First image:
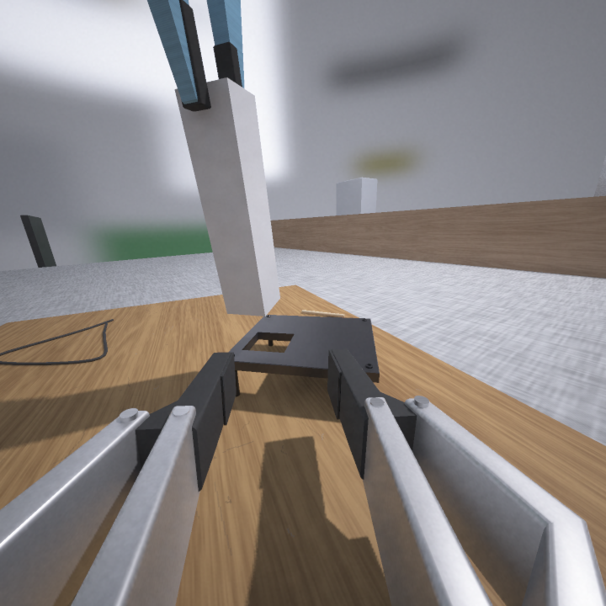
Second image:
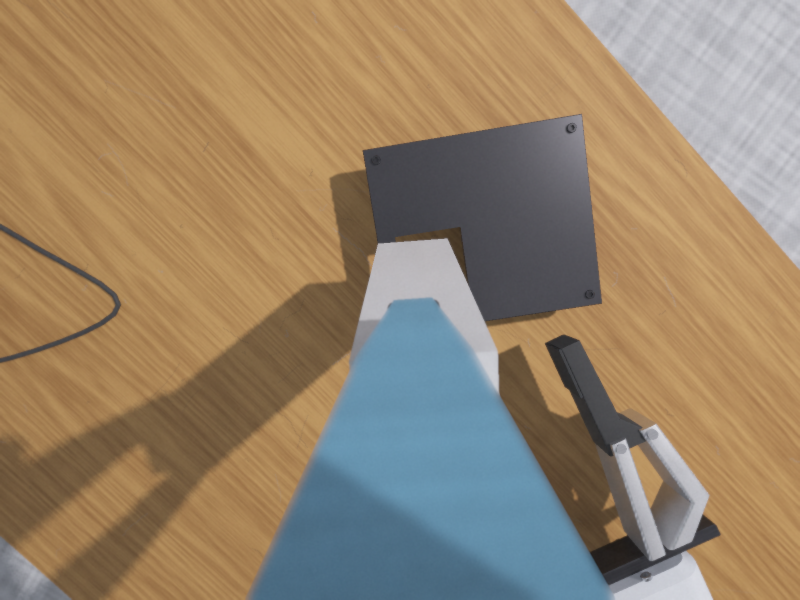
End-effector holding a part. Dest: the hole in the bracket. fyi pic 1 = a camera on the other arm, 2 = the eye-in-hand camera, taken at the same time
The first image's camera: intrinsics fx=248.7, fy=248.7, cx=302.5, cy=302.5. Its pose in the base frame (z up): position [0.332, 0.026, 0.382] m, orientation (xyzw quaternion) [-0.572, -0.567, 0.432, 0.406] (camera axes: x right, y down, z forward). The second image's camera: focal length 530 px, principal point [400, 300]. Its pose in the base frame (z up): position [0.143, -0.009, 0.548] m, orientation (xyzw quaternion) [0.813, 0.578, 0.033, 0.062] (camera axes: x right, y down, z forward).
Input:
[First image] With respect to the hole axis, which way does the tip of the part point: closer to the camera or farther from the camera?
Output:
Farther
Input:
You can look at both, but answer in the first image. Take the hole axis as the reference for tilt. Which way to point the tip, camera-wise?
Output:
Toward the camera.
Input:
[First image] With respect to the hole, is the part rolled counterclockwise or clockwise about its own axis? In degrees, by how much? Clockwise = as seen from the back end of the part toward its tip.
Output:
5 degrees clockwise
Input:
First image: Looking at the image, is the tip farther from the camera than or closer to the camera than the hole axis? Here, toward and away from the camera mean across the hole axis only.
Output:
Farther
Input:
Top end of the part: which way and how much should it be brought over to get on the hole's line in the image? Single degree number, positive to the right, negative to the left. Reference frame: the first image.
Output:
4°
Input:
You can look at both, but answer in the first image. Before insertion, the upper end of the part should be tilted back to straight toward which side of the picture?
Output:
Right
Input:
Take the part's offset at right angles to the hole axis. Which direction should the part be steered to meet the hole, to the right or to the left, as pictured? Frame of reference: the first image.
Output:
It should be steered to the right.
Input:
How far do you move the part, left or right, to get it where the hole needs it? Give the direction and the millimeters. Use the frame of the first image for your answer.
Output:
8.3 mm right
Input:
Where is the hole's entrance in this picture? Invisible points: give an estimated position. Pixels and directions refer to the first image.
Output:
[269, 341]
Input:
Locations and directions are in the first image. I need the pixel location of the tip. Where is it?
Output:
[254, 305]
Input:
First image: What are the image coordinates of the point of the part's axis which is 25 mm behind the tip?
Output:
[249, 272]
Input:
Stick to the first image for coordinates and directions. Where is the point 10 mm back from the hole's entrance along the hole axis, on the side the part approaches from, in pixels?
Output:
[268, 329]
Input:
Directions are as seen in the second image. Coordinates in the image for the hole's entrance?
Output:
[432, 264]
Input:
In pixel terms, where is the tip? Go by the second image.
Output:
[415, 274]
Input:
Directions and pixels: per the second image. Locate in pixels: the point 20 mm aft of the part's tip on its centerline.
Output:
[416, 287]
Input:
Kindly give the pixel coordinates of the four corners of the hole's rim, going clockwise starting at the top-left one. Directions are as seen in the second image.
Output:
[394, 237], [460, 226], [469, 292], [405, 302]
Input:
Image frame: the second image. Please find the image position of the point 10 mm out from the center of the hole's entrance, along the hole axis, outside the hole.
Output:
[433, 266]
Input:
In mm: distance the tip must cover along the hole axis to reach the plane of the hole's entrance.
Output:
28.1 mm
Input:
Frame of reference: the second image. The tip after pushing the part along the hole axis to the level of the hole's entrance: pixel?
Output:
[414, 269]
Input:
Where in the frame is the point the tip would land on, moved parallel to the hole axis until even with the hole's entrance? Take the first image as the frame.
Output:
[258, 341]
